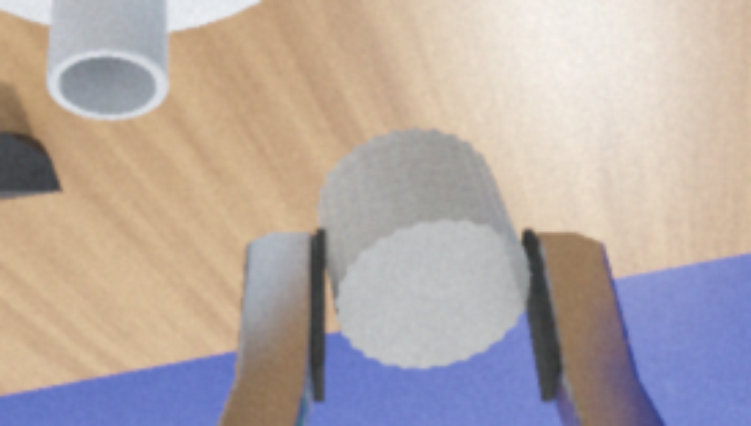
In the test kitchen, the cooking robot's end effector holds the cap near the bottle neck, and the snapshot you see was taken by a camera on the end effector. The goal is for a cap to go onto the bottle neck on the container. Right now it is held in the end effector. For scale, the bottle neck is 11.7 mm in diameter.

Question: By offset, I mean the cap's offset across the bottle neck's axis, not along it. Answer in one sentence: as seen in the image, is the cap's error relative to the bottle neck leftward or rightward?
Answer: Its error is rightward.

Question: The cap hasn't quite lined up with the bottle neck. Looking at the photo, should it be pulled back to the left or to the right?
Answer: It should be pulled back to the left.
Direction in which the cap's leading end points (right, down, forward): [-0.13, -0.59, 0.80]
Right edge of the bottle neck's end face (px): (167, 83)

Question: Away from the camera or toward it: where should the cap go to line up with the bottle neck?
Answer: Toward it
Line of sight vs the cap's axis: 39°
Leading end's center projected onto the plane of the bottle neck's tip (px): (394, 104)
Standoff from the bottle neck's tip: 11.7 mm
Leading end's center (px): (406, 202)
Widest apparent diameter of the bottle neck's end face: 121 px
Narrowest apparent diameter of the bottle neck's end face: 71 px

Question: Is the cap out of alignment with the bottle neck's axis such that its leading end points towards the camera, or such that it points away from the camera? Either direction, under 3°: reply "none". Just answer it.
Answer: Away
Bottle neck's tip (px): (107, 86)

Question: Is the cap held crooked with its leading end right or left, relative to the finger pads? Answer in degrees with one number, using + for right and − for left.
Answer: -7
